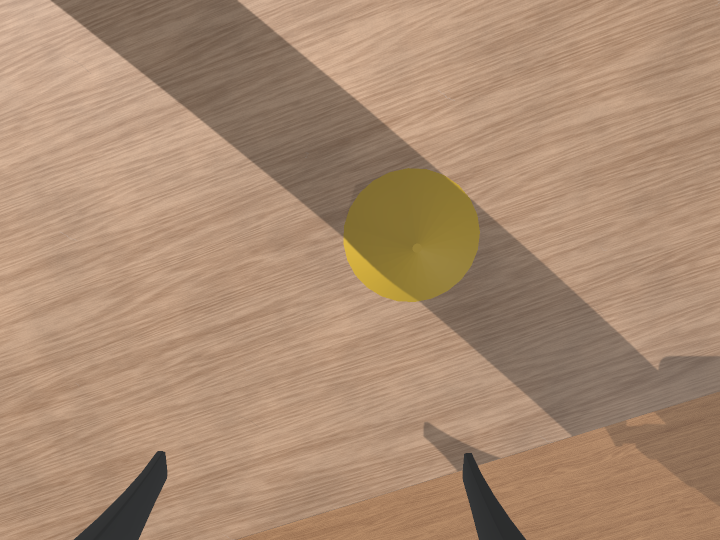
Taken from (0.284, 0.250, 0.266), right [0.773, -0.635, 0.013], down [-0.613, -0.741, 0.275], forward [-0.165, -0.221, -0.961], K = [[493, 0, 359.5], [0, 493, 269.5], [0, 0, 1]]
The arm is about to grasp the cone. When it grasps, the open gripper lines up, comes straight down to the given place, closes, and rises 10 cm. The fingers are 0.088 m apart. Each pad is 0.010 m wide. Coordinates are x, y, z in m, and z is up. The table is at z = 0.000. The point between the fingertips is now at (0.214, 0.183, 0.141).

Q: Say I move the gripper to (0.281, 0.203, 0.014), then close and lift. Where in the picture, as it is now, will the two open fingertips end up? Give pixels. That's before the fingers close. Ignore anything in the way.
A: (321, 205) and (492, 208)

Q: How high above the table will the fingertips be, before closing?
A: 0.014 m

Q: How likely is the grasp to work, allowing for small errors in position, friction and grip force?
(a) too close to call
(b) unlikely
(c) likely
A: b

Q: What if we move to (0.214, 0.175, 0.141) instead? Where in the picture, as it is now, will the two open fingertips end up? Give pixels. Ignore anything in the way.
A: (186, 483) and (478, 485)

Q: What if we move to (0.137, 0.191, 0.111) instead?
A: (35, 510) and (269, 510)

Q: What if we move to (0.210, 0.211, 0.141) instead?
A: (84, 409) and (393, 411)

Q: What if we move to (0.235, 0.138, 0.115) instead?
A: (324, 467) and (567, 468)

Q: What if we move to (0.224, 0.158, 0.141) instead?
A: (249, 501) and (537, 502)

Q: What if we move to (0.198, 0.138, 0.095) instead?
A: (257, 485) and (471, 486)

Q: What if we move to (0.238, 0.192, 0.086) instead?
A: (243, 324) and (468, 327)
